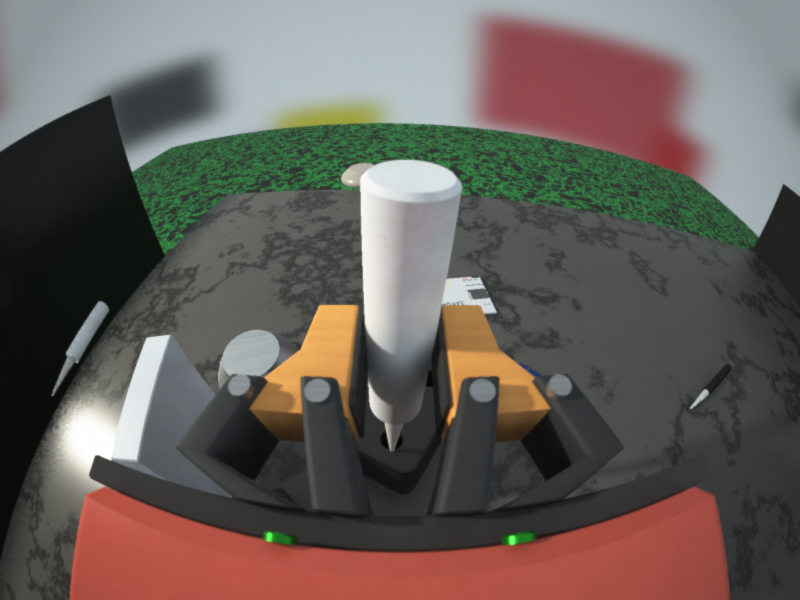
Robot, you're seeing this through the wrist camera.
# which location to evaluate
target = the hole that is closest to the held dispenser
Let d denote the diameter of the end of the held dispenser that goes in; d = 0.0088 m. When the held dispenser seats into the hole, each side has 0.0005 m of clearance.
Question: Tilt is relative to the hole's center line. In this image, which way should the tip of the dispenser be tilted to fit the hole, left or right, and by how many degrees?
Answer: Right, 3 degrees
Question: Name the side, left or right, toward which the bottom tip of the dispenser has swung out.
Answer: left
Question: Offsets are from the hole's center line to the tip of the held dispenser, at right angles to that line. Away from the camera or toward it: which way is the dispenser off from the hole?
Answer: toward
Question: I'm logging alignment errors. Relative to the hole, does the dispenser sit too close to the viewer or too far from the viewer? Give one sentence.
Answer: It sits too close to the viewer.
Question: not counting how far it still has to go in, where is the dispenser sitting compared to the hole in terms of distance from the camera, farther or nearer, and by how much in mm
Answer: nearer, 5 mm
